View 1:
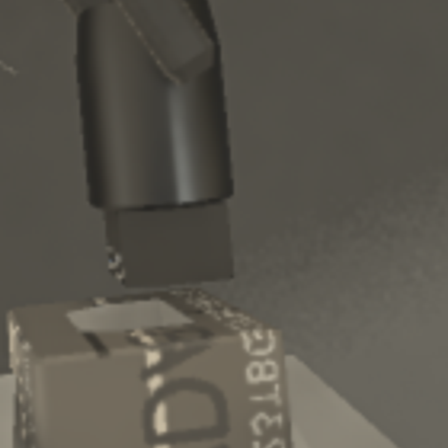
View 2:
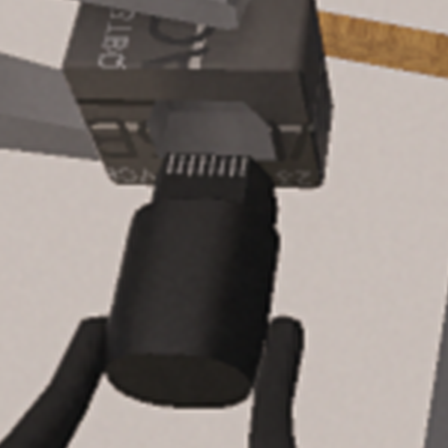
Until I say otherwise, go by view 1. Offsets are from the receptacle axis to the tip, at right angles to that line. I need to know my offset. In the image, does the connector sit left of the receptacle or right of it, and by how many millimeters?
Right of it, 6 mm

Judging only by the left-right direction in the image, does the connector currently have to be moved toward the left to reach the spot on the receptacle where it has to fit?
Yes

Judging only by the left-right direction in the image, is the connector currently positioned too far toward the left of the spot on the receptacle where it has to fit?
No

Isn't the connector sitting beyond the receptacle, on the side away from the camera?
Yes
